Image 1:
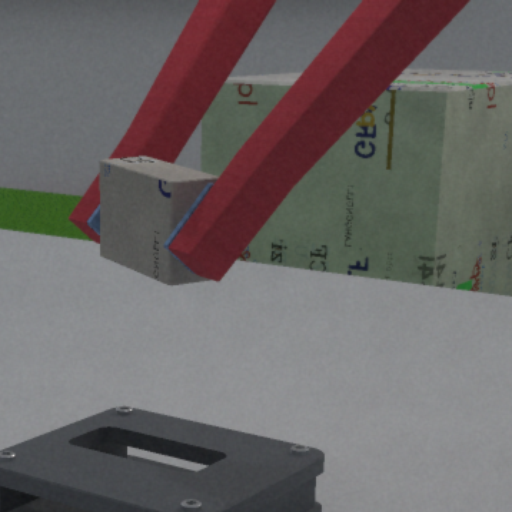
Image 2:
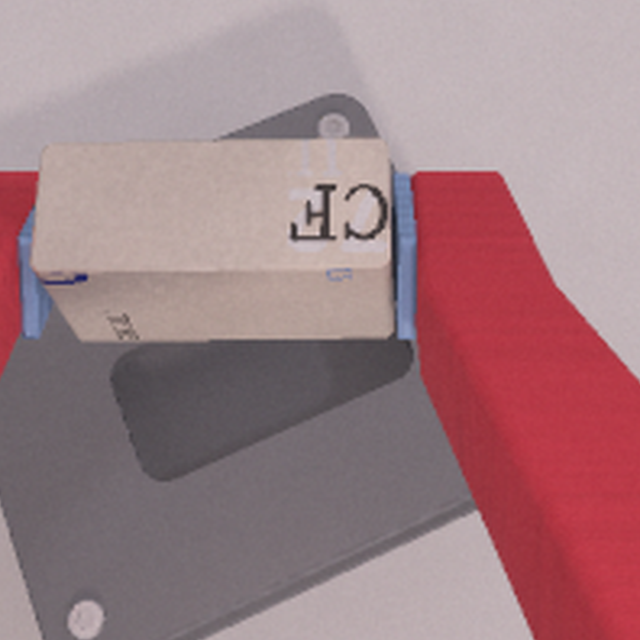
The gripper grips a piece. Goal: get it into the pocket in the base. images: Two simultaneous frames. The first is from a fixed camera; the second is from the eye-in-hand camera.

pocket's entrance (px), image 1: (146, 448)
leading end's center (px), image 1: (156, 267)
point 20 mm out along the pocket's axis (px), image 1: (147, 365)
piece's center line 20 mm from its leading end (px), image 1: (157, 177)
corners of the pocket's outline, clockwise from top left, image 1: (62, 442), (106, 424), (232, 454), (190, 474)
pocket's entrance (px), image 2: (262, 365)
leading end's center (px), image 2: (236, 280)
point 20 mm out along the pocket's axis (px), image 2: (254, 322)
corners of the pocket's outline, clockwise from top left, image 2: (102, 362), (367, 248), (422, 368), (149, 491)
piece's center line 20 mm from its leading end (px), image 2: (214, 211)
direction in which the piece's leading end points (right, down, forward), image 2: [0.04, 0.51, 0.86]
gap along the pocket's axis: 43 mm
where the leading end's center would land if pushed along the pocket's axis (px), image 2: (256, 379)
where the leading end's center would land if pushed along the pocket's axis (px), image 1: (154, 448)

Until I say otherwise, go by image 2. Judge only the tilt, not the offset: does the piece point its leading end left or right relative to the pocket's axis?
right

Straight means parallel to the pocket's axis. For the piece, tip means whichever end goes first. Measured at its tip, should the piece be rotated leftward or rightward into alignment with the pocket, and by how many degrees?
Leftward, 3°

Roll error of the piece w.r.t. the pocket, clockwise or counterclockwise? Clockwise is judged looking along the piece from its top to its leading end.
clockwise

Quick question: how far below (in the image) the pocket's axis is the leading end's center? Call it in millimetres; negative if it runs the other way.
+2

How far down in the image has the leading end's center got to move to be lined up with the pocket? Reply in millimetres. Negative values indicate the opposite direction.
-2

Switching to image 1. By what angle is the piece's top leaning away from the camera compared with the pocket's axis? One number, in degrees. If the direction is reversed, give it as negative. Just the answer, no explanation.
-3

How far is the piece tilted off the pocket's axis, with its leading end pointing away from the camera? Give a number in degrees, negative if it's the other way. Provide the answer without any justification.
+3

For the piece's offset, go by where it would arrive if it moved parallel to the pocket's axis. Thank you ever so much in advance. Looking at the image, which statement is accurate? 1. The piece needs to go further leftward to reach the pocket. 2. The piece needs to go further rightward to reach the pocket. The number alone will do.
1

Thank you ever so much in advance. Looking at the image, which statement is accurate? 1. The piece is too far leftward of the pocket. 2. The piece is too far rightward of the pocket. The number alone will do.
2
